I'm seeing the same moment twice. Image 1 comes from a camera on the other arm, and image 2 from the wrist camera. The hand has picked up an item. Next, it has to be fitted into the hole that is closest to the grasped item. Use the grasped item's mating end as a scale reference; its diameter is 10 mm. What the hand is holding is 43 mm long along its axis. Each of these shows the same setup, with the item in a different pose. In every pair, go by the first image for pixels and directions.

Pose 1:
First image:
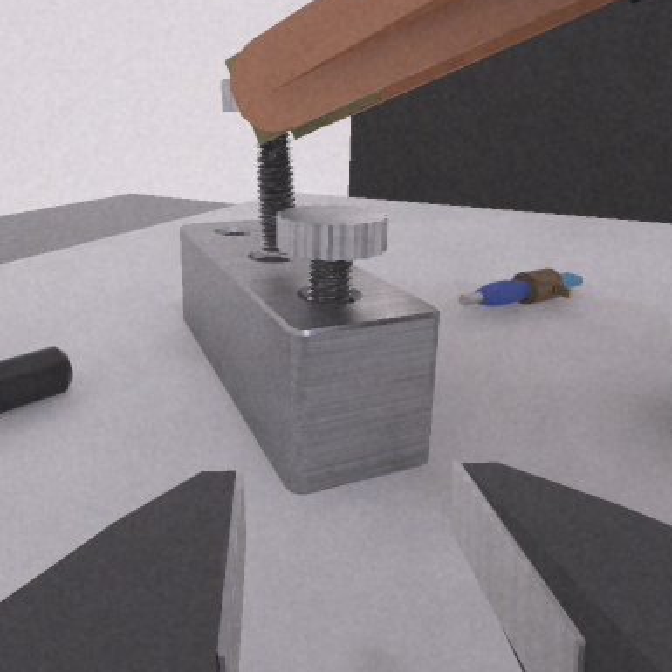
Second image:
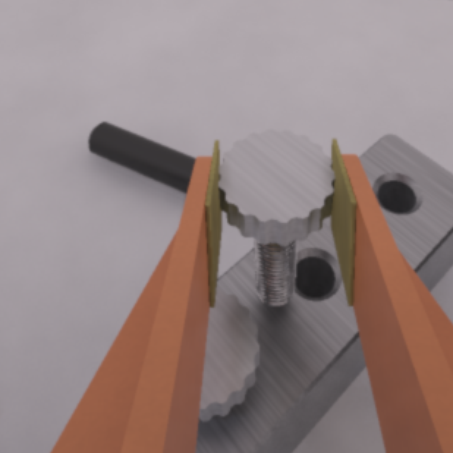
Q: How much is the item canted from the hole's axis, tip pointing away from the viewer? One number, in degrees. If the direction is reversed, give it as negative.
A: -1

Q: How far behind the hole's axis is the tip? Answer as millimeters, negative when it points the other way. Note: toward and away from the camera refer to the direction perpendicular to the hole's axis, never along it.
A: -11.8

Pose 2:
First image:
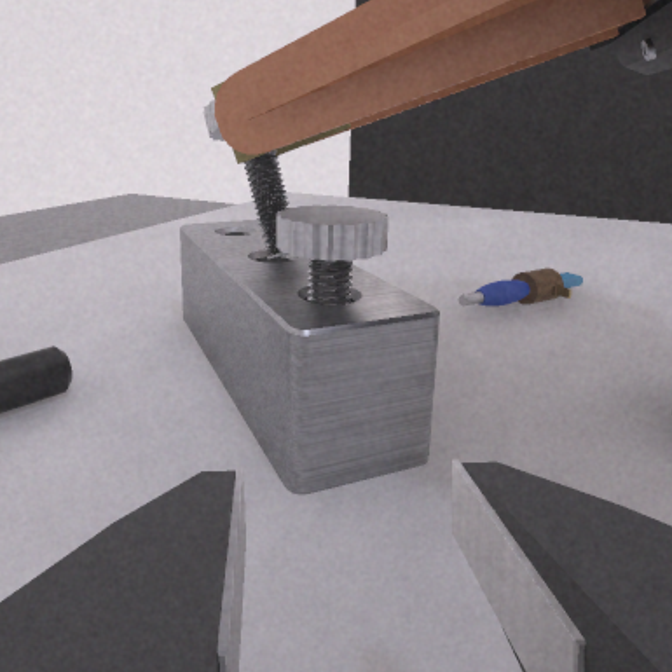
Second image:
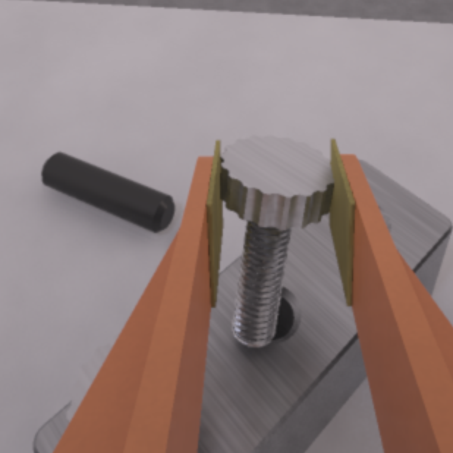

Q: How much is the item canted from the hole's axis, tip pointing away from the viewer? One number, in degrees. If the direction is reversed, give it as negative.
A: -15

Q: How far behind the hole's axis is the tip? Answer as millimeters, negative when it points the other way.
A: -5.9

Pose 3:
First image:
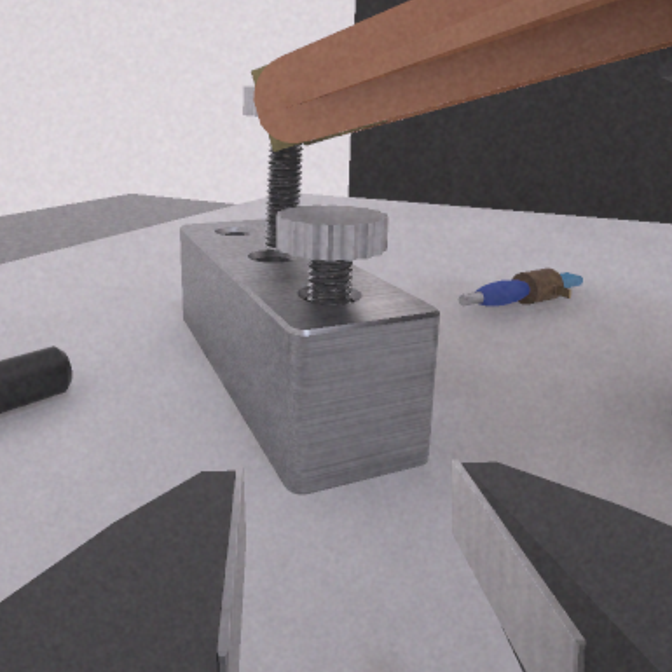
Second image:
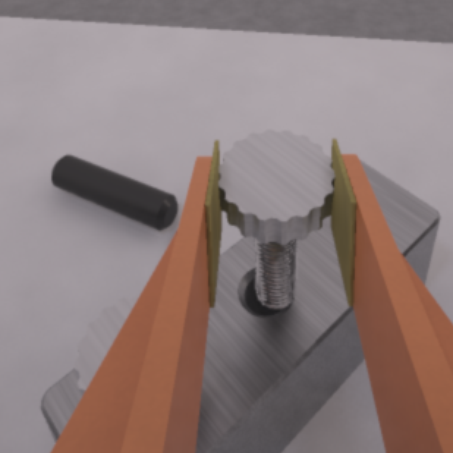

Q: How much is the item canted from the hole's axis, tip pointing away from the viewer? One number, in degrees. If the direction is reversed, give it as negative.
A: 1

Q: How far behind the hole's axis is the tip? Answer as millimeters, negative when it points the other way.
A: 1.7
